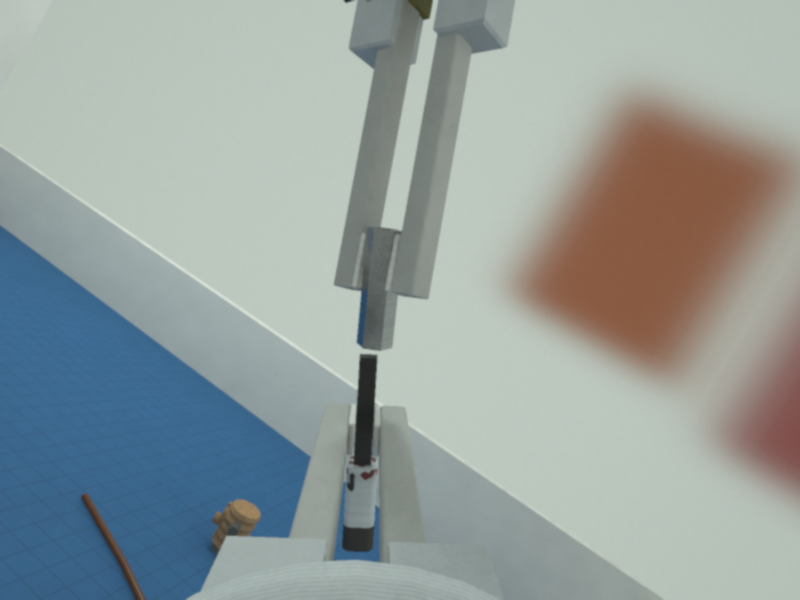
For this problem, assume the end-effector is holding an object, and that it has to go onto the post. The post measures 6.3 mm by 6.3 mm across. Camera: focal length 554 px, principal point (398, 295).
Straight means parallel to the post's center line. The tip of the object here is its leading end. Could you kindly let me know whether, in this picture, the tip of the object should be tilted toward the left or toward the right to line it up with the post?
The tip should be tilted toward the right.

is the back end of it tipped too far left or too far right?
right

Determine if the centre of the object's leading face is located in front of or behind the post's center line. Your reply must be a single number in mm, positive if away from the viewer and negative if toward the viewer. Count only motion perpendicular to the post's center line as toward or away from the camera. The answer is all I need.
-1.2

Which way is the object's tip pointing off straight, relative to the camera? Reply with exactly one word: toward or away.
away

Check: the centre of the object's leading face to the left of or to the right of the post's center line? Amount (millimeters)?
right, 1.8 mm

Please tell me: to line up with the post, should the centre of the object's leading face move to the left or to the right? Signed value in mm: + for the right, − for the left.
-1.8

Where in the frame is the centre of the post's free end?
(368, 356)

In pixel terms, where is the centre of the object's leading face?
(374, 345)

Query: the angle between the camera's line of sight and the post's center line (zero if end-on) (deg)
77.0°

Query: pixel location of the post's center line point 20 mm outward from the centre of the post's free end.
(371, 300)

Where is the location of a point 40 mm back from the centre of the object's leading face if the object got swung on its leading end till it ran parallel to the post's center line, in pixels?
(381, 231)

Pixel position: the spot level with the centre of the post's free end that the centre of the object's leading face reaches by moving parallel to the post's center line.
(373, 357)

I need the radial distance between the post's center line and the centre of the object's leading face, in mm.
2.1 mm
